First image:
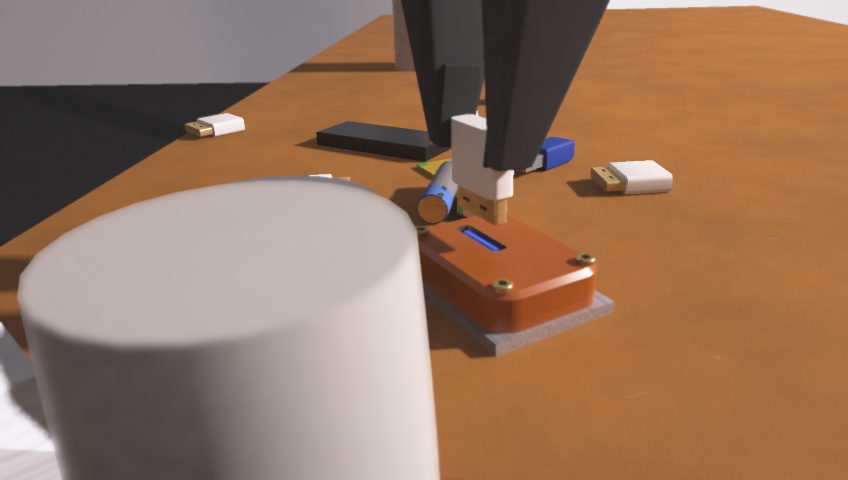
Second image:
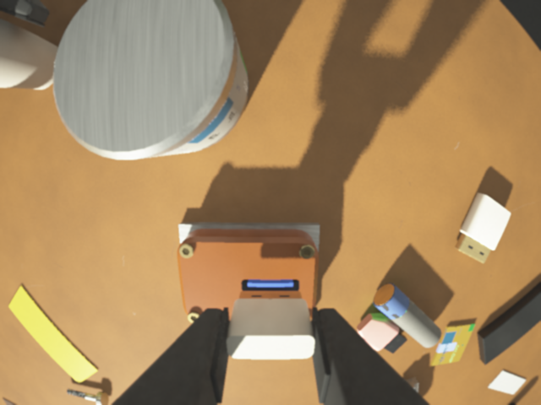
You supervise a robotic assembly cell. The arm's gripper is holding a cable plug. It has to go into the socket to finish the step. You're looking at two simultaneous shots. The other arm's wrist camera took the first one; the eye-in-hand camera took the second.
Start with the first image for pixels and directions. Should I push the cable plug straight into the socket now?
Yes. It's lined up and straight, so guide it straight in.
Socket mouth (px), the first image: (480, 237)
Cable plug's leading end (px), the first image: (481, 213)
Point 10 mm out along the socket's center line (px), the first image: (480, 211)
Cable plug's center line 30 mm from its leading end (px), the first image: (481, 129)
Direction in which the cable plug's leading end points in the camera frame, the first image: [0.03, 0.91, 0.41]
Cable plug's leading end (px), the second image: (270, 296)
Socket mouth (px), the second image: (270, 285)
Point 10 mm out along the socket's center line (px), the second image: (270, 297)
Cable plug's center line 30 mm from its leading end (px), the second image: (270, 343)
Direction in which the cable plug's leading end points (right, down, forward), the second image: [0.00, -0.19, 0.98]
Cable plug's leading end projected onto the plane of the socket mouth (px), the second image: (270, 286)
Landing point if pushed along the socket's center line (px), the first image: (481, 237)

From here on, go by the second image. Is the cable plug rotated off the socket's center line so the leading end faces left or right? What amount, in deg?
0°
